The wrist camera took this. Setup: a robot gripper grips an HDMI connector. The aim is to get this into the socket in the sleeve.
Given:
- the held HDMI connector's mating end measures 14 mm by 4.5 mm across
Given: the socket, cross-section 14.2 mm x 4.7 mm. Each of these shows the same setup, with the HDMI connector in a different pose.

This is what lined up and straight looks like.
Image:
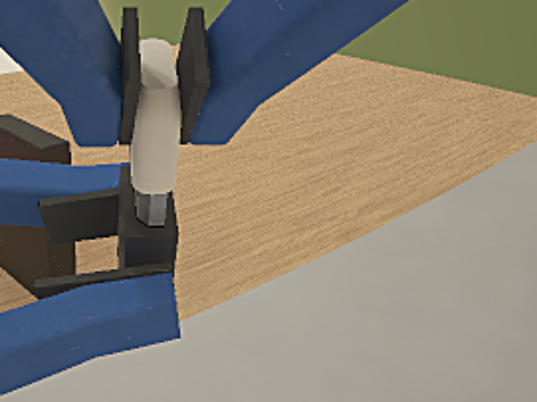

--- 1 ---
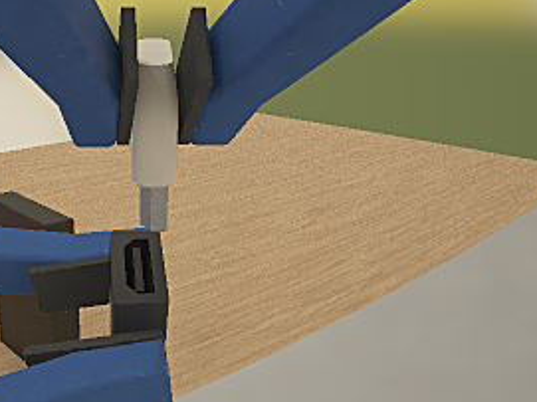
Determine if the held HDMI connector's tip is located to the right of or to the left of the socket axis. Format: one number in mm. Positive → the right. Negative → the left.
2.1
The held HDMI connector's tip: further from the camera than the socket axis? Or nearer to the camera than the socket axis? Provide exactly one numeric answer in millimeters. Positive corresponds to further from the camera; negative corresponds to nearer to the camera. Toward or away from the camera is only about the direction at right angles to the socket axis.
4.2
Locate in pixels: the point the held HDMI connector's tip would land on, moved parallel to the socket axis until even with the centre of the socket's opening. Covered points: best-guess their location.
(150, 249)

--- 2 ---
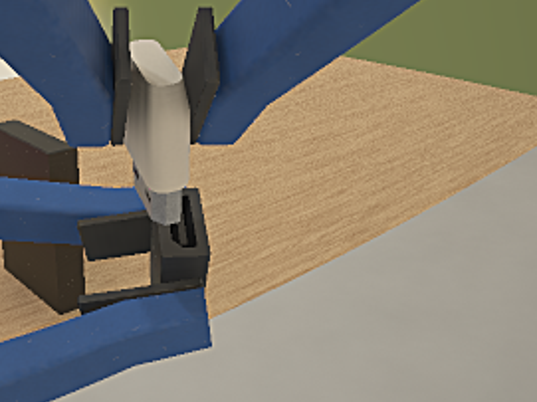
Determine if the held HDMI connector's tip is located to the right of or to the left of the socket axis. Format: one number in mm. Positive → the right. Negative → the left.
-5.3
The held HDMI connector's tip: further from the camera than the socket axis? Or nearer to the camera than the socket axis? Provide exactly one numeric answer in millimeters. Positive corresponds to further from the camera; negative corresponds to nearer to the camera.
-6.4
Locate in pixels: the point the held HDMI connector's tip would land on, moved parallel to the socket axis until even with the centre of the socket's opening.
(151, 242)

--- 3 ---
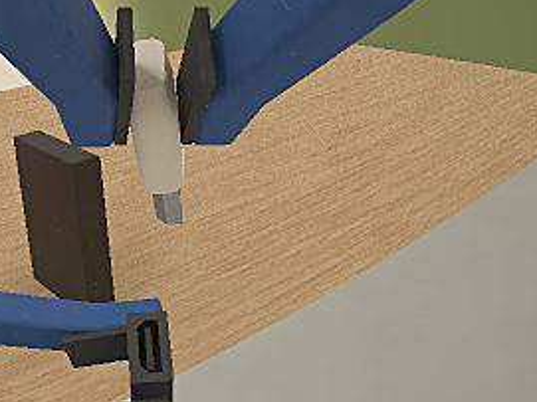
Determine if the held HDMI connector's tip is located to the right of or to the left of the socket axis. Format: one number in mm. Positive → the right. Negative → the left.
4.2
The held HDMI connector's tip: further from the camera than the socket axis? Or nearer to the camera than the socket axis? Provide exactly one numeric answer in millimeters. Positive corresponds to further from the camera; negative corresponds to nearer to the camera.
2.9
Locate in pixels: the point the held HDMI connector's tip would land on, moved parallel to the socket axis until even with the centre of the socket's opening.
(168, 334)

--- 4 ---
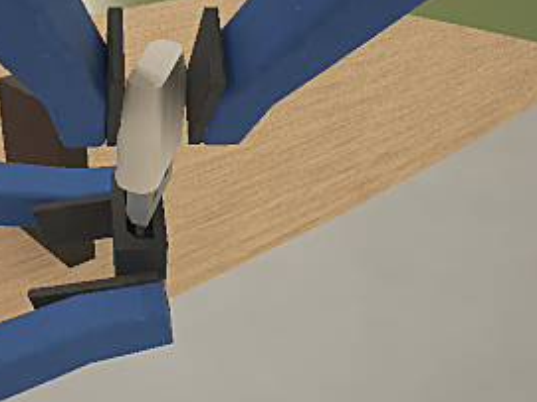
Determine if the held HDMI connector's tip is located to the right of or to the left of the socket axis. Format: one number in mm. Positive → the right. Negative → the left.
1.6
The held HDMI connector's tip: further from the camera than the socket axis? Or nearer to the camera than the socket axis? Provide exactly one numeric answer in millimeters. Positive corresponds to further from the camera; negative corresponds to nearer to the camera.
0.6
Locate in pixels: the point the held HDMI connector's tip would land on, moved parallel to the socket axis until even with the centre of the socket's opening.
(147, 206)

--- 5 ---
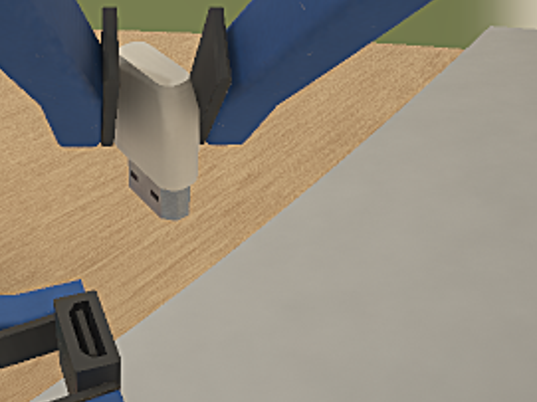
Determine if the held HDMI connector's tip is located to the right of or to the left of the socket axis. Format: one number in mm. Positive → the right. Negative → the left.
12.7
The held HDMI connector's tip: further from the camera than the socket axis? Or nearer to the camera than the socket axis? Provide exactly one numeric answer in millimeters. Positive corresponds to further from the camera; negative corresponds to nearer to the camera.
8.0
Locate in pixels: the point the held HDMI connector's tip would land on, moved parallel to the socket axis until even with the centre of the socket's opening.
(149, 298)

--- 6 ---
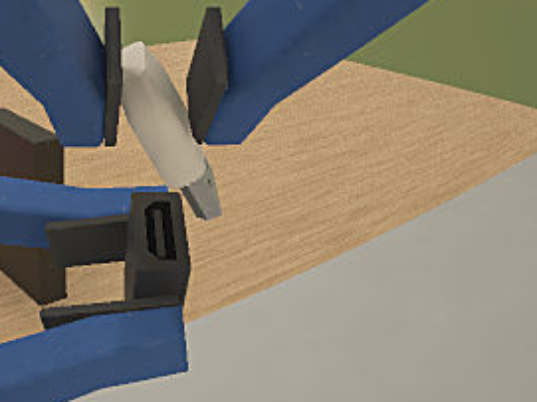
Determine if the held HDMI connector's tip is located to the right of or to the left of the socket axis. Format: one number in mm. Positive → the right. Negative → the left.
7.1
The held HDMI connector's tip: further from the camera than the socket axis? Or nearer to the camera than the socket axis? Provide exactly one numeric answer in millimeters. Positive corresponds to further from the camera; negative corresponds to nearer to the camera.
4.8
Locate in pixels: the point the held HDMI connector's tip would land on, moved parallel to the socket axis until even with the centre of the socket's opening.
(202, 216)

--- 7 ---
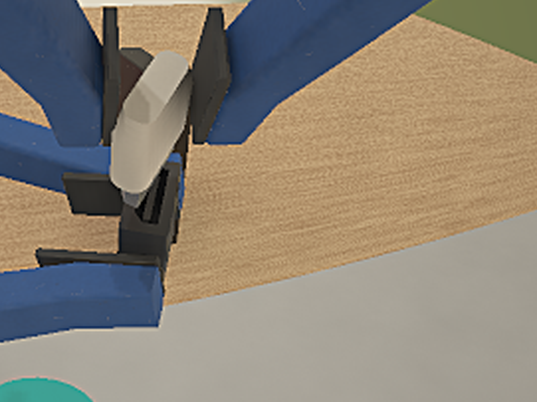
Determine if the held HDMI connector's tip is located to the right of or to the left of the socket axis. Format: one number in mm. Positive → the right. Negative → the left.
-1.6
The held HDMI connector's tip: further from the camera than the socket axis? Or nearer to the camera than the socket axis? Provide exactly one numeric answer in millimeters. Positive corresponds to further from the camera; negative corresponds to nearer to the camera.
0.3
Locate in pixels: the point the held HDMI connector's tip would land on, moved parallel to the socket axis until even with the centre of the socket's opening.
(143, 192)
